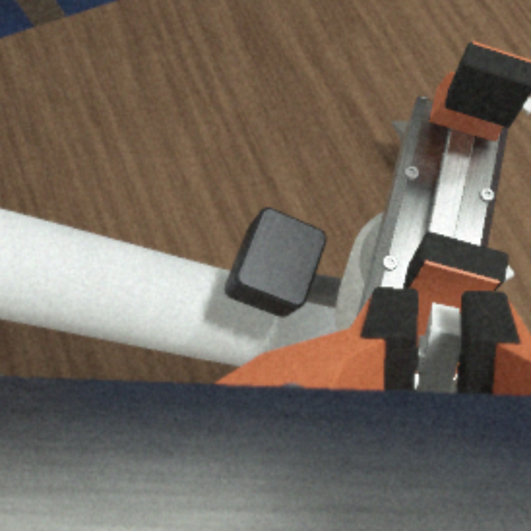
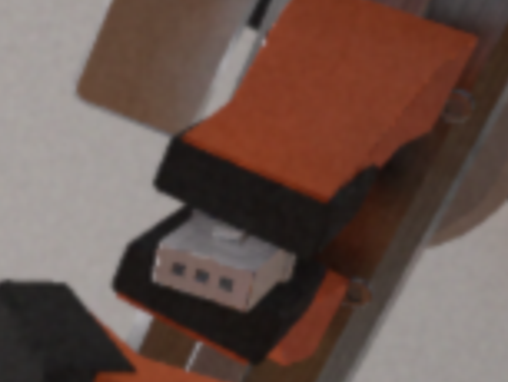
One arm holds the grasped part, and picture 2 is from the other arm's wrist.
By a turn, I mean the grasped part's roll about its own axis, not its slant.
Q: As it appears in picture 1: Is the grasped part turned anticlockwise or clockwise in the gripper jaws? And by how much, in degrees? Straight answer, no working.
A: 10 degrees clockwise

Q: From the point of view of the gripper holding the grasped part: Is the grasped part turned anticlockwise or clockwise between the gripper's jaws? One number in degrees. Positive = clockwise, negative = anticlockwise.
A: 10
